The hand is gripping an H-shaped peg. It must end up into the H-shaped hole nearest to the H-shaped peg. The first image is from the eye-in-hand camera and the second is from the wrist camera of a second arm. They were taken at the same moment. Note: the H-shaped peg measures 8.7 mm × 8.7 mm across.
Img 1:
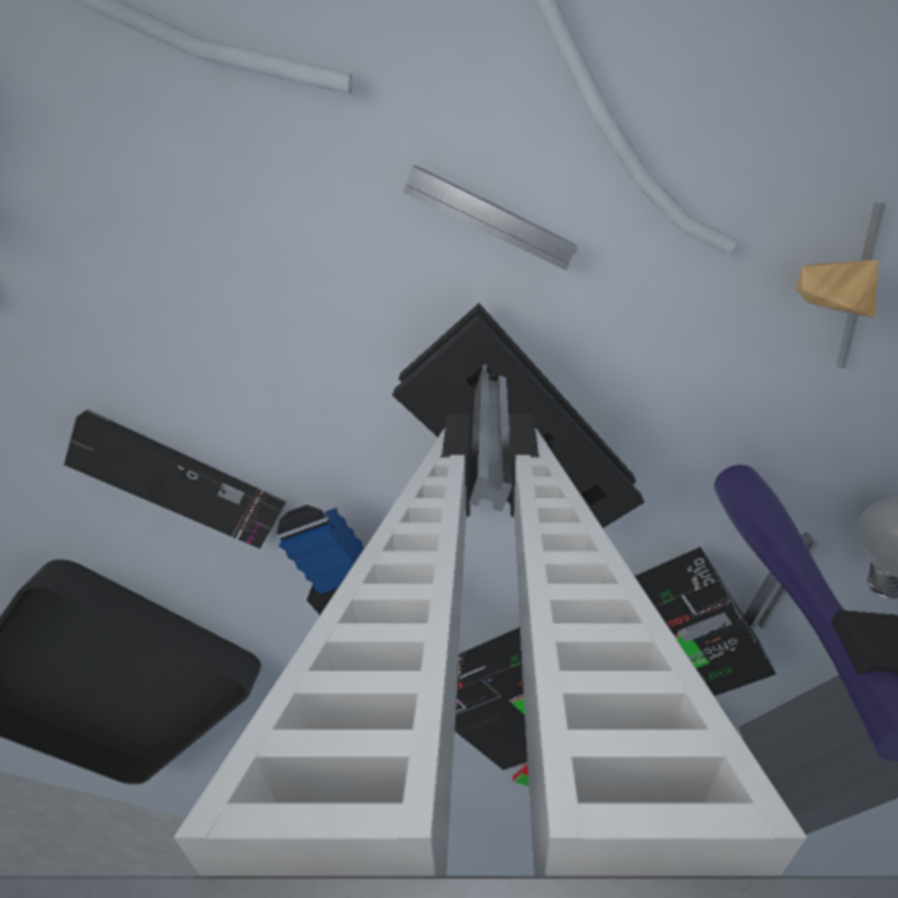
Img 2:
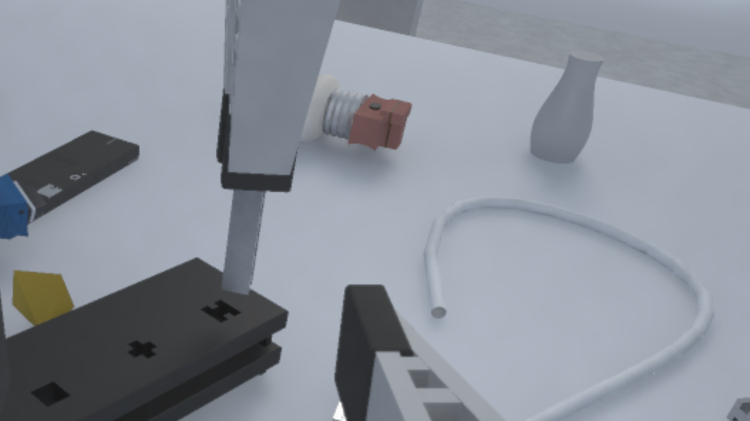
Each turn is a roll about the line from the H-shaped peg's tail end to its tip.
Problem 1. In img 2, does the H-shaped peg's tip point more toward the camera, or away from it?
Away
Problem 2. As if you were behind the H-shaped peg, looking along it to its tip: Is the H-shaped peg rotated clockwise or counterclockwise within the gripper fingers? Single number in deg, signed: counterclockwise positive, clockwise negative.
-16
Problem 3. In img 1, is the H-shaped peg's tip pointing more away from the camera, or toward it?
Away
